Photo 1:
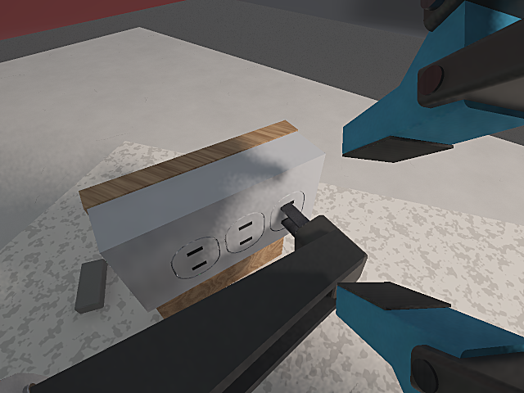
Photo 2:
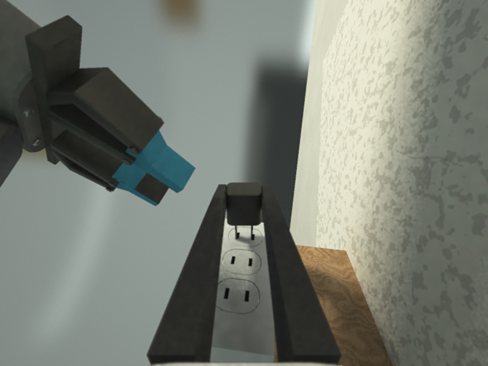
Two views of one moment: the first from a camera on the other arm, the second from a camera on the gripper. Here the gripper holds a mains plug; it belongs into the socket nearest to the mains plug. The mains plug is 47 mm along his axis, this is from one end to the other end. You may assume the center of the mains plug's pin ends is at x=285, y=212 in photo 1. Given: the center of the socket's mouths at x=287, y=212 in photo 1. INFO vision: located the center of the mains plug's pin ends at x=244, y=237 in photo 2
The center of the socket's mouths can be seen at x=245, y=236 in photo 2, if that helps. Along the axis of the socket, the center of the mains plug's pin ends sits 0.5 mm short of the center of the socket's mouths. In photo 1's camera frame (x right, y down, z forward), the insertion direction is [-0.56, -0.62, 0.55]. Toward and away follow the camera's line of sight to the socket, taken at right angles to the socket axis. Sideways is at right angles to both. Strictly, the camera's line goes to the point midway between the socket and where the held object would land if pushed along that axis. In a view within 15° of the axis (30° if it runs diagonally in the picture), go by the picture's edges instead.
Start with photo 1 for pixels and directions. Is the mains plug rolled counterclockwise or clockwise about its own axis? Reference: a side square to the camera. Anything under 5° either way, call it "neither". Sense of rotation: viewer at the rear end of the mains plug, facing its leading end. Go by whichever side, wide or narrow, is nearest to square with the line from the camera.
Clockwise
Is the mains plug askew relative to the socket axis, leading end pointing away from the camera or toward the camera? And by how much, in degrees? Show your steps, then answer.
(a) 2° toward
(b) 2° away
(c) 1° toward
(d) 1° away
If it were straight, the mains plug would be seen about 61° from end-on
It's seen about 59° from end-on
Its rear end leans 61 - 59 = 2° toward the camera, so its leading end points away from the camera
Answer: b
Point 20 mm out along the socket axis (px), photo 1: x=311, y=237
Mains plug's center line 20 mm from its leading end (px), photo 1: x=309, y=237
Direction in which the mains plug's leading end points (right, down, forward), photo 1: [-0.56, -0.59, 0.58]
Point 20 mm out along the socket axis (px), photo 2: x=246, y=217
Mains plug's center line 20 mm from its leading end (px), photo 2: x=244, y=217
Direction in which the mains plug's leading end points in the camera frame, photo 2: [0.00, 0.88, 0.47]
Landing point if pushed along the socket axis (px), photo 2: x=243, y=237
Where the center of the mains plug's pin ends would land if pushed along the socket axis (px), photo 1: x=284, y=212
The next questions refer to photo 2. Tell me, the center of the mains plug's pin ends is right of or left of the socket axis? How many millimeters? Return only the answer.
1.1 mm left
